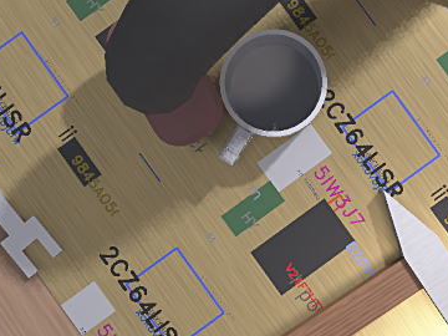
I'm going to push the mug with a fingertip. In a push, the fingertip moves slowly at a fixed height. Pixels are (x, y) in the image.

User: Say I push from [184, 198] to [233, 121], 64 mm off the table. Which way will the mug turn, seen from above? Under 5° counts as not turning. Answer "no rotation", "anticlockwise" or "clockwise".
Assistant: no rotation
